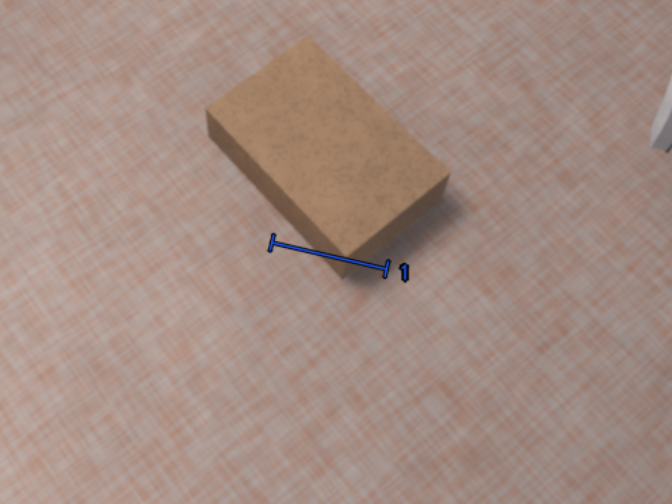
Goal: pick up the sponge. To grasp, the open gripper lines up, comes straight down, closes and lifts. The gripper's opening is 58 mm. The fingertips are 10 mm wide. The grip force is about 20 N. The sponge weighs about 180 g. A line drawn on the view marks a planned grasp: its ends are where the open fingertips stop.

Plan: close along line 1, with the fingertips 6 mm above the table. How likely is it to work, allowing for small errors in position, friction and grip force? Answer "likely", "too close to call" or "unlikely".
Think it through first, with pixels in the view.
Open fingertips: (271, 242) and (386, 269)
Way in: clear.
The fingers overlap it by 24 mm from their tips.
They meet a corner or a slope.
That's too steep for friction to hold.
Answer: unlikely
